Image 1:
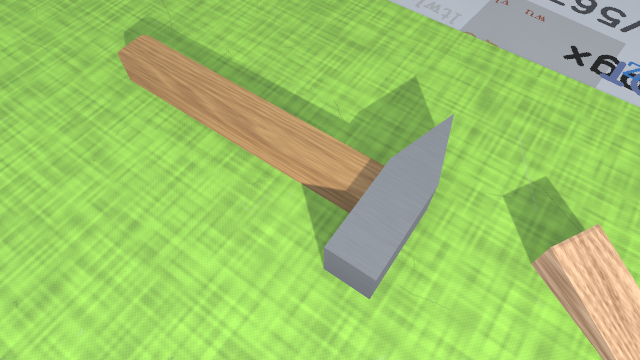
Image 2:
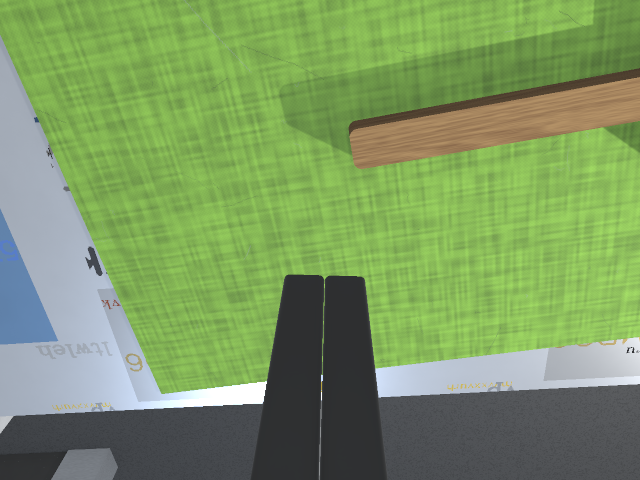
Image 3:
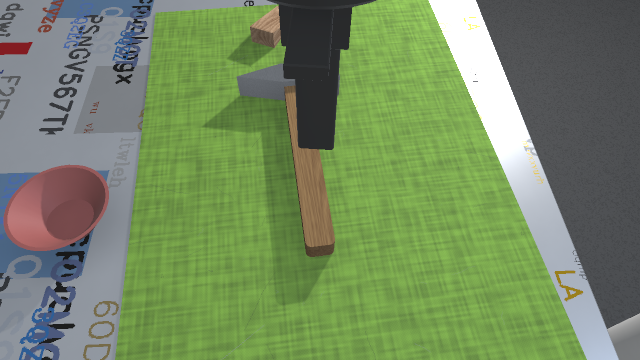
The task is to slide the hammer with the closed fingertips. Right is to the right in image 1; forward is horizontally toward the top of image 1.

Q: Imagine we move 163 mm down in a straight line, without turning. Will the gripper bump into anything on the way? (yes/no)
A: no
